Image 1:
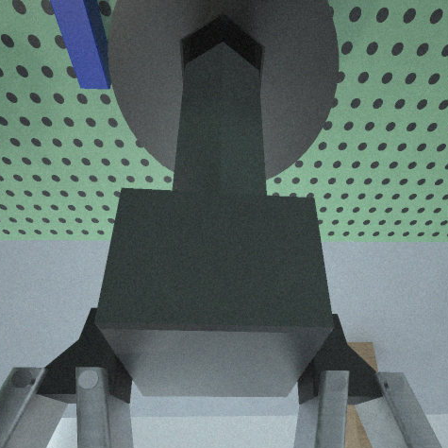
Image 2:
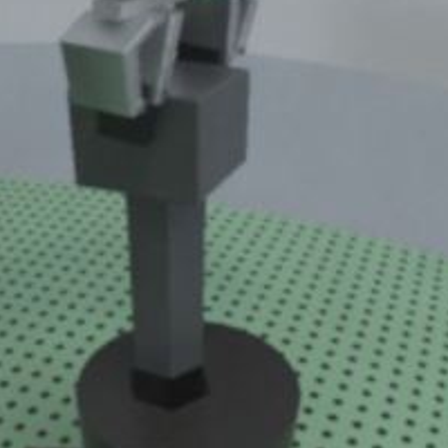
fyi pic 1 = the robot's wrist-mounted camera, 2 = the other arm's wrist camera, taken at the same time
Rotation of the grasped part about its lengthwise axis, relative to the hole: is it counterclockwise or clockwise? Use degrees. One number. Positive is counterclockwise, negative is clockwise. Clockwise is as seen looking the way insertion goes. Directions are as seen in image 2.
0
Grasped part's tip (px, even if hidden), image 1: (221, 89)
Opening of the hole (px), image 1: (222, 72)
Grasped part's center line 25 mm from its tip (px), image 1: (221, 124)
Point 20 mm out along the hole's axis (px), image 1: (221, 97)
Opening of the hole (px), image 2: (168, 381)
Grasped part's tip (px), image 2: (167, 355)
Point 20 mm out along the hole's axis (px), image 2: (168, 348)
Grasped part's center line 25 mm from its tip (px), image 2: (166, 312)
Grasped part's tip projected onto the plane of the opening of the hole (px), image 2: (167, 380)
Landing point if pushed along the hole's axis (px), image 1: (222, 70)
